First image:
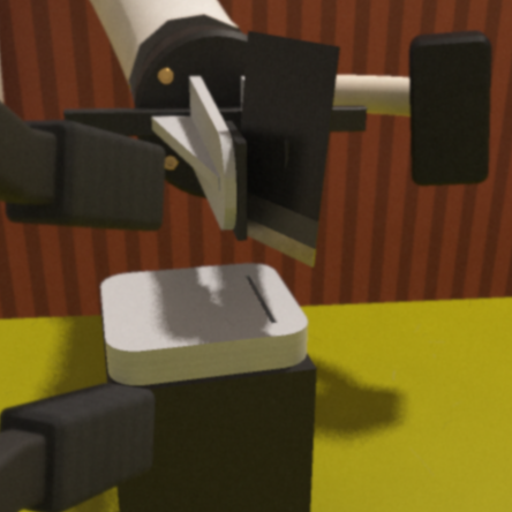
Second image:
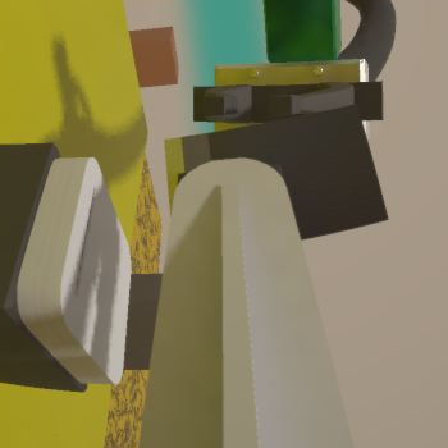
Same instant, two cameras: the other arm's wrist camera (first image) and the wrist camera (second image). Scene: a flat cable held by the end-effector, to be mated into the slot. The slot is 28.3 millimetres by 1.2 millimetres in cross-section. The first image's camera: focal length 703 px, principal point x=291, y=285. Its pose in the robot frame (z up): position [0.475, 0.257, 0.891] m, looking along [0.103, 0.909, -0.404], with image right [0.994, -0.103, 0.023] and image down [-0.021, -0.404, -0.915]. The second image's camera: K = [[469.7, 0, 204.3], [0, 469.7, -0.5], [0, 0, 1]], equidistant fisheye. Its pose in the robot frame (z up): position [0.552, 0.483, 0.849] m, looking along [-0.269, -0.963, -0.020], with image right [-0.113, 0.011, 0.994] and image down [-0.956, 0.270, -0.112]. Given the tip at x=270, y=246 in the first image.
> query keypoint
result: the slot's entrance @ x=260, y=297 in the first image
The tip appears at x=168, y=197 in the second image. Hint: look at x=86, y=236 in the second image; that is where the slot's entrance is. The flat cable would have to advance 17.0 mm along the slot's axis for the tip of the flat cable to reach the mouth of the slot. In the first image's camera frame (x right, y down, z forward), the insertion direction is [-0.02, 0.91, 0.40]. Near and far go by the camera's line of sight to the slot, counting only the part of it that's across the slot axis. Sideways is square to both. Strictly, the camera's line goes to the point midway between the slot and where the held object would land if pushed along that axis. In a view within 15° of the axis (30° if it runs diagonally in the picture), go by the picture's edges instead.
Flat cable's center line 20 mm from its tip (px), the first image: x=279, y=158
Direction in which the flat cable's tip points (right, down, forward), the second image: [-0.98, 0.19, 0.05]
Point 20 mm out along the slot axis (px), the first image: x=260, y=219
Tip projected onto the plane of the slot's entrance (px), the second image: x=93, y=201
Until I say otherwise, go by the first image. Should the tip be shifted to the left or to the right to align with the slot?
Left
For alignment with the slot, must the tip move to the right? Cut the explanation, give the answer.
No
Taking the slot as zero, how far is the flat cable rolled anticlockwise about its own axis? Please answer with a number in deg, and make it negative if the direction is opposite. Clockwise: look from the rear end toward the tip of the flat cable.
26
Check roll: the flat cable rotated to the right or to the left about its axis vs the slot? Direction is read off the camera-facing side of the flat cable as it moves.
Right
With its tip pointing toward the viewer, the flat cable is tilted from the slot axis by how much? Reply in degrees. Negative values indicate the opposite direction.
1
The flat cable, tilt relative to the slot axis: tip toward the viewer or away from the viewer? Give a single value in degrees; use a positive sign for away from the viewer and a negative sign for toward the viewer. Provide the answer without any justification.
-1
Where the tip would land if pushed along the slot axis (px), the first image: x=270, y=314
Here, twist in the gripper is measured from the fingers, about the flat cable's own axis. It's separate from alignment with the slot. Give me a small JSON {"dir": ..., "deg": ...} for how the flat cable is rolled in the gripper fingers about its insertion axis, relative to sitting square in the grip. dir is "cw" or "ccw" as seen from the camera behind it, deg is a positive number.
{"dir": "ccw", "deg": 30}
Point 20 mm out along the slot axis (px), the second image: x=182, y=233
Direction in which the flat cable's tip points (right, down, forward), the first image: [-0.10, 0.92, 0.38]
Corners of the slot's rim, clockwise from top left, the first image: x=245, y=275, x=249, y=274, x=276, y=322, x=271, y=322
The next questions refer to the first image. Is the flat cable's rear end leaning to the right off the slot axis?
Yes
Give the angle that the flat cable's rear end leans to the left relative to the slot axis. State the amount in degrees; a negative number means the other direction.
-5
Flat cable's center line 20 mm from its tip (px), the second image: x=261, y=183
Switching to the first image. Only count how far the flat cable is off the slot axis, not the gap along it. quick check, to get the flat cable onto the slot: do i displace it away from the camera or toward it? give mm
away from the camera, 9.6 mm
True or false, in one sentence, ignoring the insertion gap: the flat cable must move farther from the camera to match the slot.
True, it must move farther from the camera.
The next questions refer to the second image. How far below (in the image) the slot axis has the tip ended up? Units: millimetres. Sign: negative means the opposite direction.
-7.8
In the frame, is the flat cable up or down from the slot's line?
It's up from the line in the frame.
